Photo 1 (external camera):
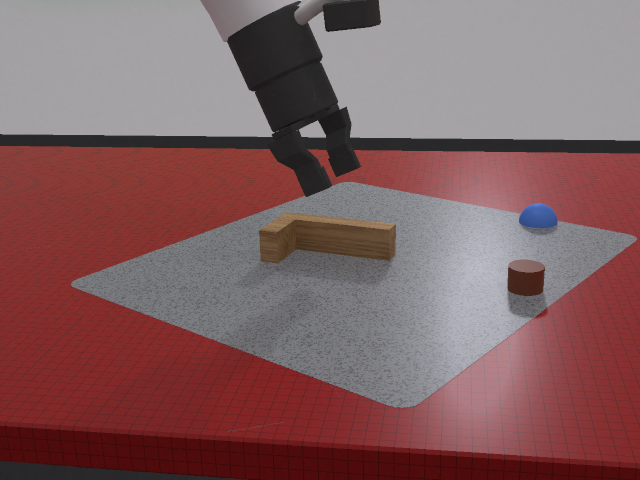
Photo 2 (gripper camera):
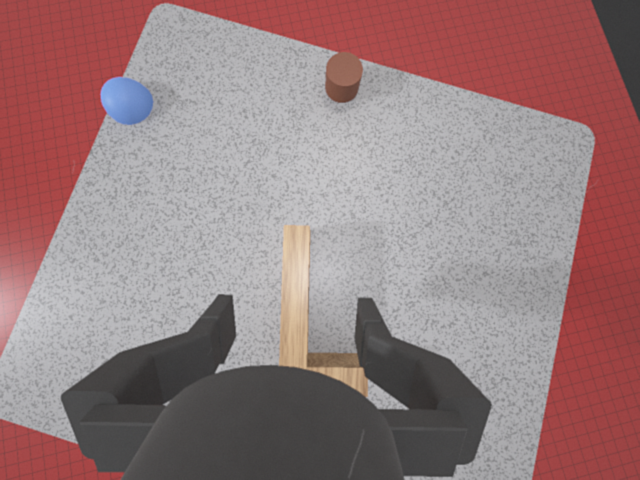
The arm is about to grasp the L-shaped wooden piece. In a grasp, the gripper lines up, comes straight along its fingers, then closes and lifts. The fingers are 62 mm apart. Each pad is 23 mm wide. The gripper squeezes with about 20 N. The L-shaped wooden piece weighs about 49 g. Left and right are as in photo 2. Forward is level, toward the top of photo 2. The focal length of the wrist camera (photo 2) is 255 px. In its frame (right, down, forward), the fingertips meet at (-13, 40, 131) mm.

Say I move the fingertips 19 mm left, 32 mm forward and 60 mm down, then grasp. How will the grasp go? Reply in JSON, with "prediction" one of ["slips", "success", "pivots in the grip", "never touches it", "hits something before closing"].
{"prediction": "success"}

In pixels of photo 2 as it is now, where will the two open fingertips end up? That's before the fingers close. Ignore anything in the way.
(236, 258) and (317, 260)

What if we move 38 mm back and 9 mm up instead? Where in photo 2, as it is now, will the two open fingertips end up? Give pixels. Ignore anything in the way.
(226, 403) and (359, 405)

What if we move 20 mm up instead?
(220, 324) and (362, 327)

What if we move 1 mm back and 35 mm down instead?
(252, 308) and (347, 310)

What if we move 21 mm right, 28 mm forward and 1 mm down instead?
(277, 261) and (393, 264)
